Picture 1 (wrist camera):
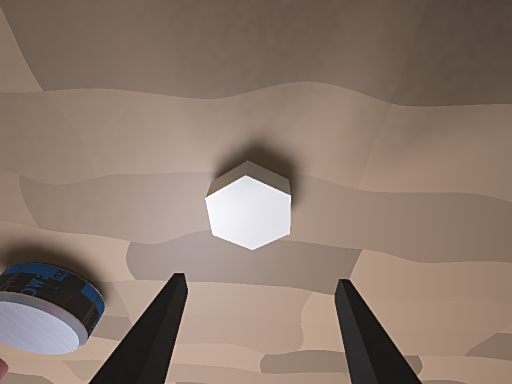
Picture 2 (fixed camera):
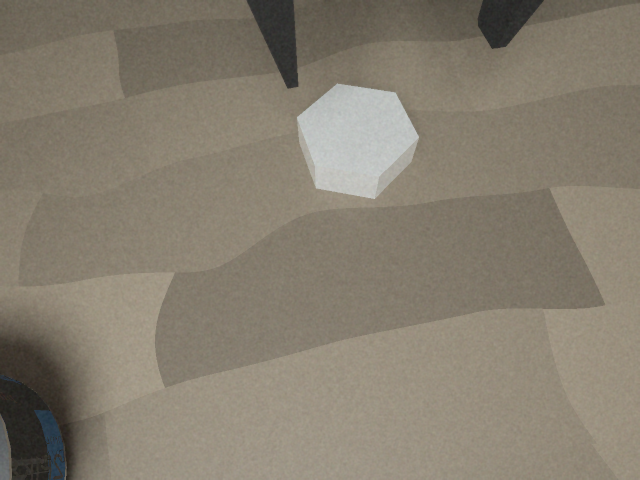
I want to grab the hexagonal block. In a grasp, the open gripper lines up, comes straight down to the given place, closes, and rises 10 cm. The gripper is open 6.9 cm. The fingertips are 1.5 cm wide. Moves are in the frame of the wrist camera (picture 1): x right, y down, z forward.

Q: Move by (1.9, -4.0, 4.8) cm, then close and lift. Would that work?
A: No

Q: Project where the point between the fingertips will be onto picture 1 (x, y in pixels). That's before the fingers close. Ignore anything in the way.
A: (288, 195)

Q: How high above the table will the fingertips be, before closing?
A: -0.4 cm
